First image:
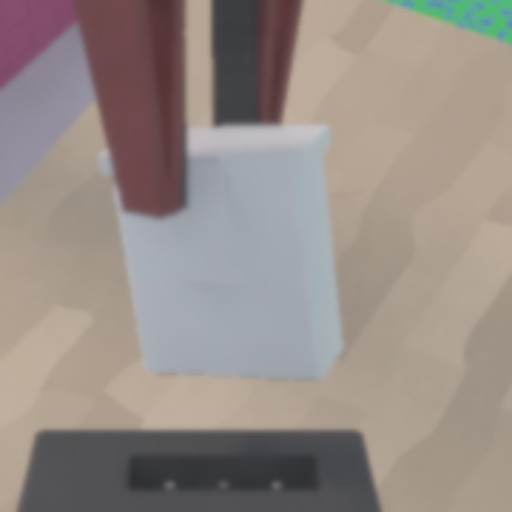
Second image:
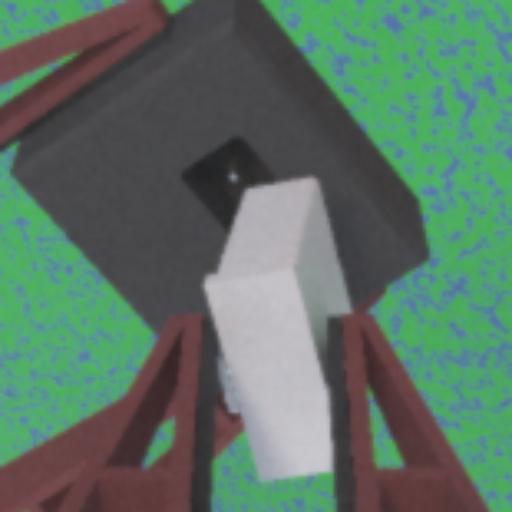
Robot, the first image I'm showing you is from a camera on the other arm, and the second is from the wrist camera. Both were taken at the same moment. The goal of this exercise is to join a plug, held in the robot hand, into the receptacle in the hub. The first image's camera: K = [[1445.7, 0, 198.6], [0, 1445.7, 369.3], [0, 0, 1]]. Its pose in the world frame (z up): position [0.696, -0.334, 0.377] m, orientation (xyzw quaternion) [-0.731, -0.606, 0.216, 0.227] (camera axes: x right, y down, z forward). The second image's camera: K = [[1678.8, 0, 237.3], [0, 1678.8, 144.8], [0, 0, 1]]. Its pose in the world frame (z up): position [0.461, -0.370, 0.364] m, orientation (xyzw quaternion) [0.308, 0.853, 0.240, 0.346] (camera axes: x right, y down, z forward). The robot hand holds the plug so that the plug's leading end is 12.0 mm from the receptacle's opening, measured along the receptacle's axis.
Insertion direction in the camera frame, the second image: [0.01, -0.44, 0.90]
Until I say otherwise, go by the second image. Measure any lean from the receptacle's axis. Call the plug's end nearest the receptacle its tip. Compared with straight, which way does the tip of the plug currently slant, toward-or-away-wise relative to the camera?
Away from the camera
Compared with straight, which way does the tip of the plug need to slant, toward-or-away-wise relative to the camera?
Toward the camera
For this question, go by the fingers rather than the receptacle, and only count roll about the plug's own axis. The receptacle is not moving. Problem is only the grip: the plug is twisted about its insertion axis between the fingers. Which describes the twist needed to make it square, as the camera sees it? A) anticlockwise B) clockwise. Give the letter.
B
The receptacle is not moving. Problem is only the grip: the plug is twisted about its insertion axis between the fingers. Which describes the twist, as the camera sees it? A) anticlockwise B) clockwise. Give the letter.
A
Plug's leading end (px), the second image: [302, 266]
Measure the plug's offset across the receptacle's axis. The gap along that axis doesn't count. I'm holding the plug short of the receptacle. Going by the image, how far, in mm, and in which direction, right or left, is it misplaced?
4.3 mm, right
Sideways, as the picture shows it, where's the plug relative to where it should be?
Too far right
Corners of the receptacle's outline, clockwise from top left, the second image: [177, 174], [239, 133], [346, 262], [286, 301]
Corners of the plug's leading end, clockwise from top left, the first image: [172, 341], [344, 348], [321, 383], [143, 373]
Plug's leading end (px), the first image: [243, 361]
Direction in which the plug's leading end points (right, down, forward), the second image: [0.13, -0.36, 0.92]
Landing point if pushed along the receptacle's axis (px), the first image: [242, 457]
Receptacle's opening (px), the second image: [263, 219]
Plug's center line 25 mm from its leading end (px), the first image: [213, 145]
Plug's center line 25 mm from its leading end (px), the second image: [277, 375]
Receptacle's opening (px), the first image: [223, 472]
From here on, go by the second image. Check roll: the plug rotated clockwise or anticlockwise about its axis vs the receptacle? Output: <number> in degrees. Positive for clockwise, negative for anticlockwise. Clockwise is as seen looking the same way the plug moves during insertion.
22.1
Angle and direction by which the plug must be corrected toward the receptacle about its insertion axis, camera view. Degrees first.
22.1° counterclockwise
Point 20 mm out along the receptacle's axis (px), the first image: [224, 304]
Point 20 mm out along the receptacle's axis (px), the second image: [264, 307]
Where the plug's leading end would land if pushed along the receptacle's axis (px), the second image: [299, 216]
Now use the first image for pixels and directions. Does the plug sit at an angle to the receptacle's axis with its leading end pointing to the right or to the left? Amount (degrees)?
Right, 7.8 degrees
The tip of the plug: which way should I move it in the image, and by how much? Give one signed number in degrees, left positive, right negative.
7.8°
